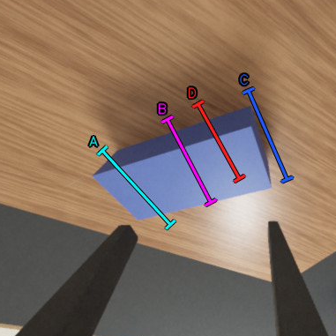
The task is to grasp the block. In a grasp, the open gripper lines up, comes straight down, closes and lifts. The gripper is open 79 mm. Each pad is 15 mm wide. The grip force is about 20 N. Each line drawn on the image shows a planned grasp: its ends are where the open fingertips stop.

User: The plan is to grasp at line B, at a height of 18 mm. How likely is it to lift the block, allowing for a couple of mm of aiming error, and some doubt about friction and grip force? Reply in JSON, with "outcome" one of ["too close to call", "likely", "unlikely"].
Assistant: {"outcome": "likely"}
